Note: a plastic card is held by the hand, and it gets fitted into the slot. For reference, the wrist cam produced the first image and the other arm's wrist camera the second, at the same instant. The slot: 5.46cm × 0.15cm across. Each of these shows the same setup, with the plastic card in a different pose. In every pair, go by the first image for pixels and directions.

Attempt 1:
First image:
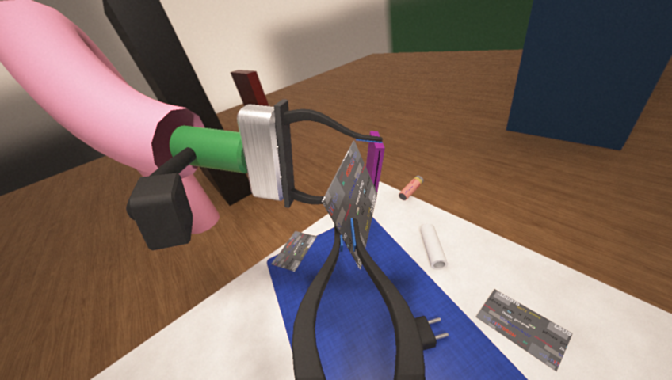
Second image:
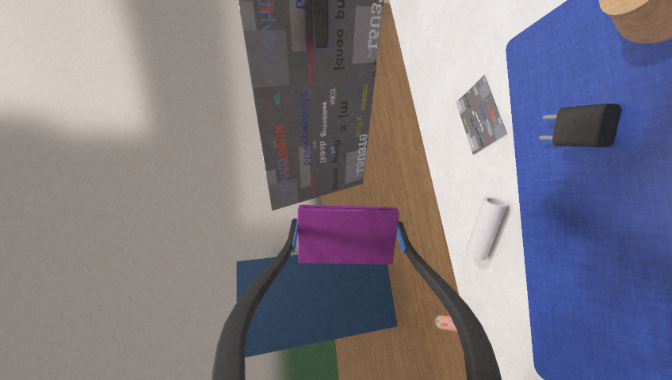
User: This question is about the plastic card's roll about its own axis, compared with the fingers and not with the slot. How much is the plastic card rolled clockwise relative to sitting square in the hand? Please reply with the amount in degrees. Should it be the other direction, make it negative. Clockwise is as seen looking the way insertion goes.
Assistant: -27.7
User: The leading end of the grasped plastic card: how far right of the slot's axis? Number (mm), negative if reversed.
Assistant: -6.5
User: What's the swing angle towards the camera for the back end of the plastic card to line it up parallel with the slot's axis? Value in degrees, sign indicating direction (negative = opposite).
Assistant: -6.2
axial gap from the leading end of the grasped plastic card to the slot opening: 12.4 mm

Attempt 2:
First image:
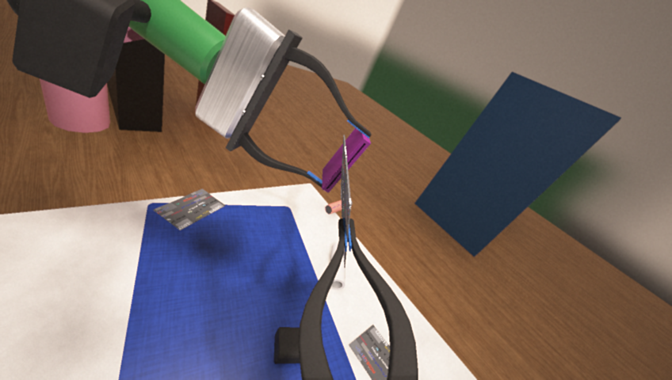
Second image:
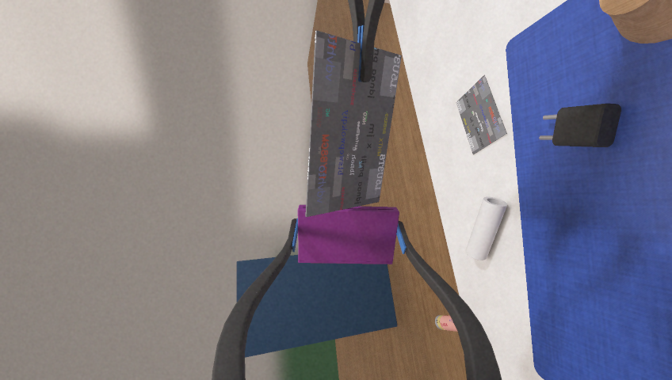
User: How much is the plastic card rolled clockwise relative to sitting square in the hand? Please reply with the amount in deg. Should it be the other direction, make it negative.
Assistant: 0.0
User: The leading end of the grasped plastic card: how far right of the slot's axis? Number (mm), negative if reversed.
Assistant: -1.9
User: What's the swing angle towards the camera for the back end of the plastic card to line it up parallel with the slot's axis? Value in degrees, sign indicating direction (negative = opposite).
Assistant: 2.8
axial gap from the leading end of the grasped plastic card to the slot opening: 1.6 mm

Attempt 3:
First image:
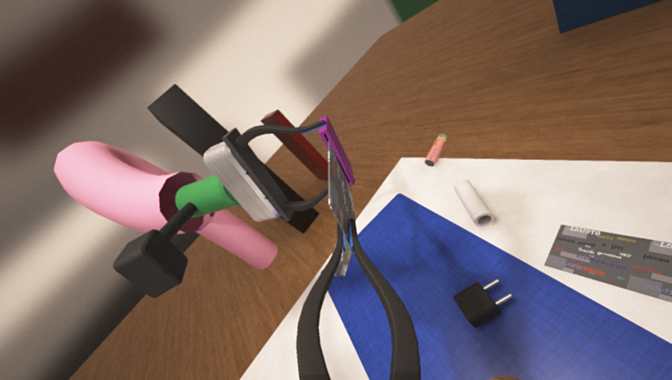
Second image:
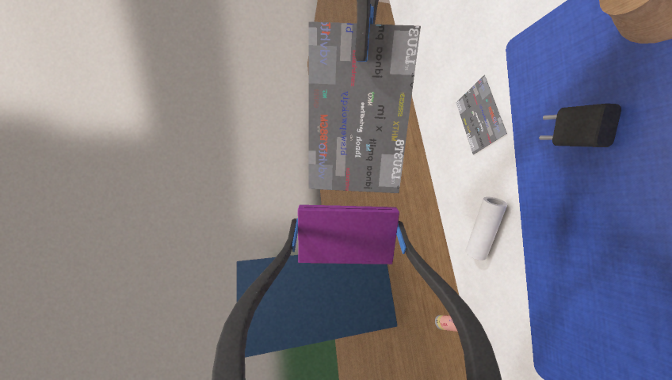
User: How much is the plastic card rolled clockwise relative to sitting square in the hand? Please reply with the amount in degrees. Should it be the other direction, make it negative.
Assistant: -23.3
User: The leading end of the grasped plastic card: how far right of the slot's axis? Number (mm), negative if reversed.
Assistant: 1.8
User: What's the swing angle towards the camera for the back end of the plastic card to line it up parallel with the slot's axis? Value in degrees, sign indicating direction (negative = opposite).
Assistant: 0.0
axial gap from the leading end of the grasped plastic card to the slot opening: 10.9 mm

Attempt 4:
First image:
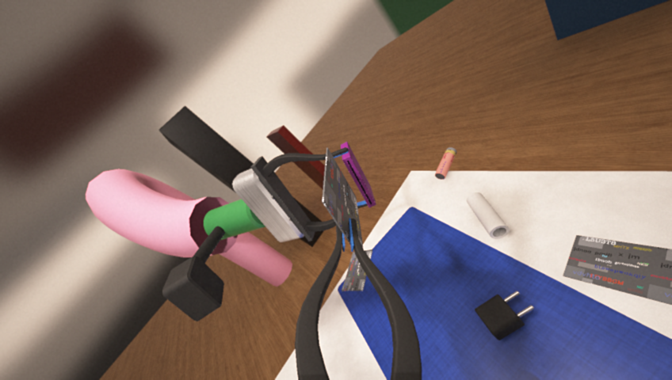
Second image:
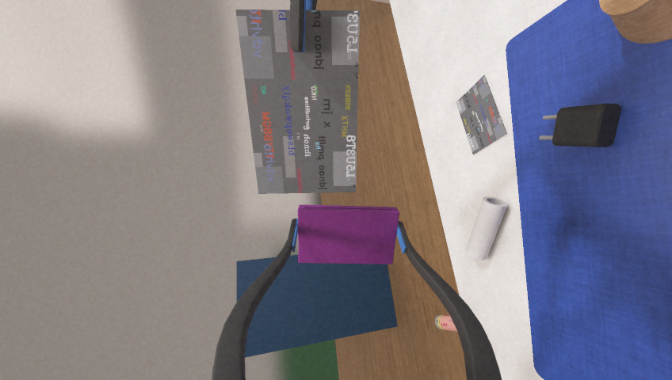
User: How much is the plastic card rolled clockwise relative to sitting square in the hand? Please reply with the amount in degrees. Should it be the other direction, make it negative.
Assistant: -29.9
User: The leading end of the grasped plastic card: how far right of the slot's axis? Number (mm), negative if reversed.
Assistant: -14.7
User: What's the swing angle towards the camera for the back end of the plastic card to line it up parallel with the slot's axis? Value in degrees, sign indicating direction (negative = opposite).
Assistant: -2.3
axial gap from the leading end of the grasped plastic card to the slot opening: 12.3 mm

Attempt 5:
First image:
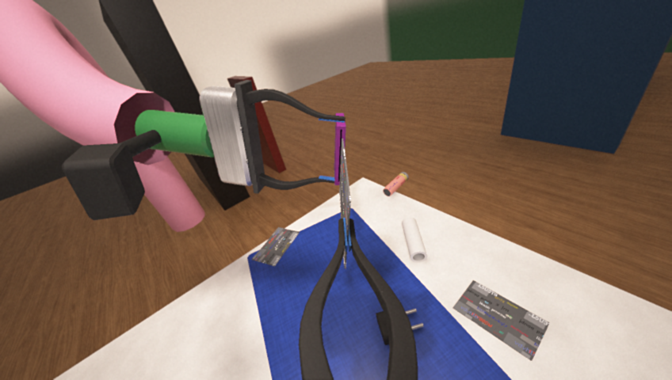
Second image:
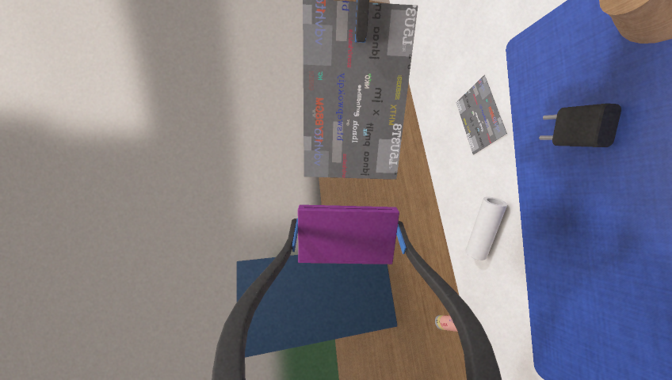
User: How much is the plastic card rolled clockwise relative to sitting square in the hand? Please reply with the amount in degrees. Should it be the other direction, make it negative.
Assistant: 0.0
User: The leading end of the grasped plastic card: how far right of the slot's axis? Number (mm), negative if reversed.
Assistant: 0.0
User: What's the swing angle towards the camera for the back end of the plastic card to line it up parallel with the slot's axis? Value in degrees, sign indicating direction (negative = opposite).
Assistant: 0.0
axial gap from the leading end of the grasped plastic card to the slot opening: 19.3 mm
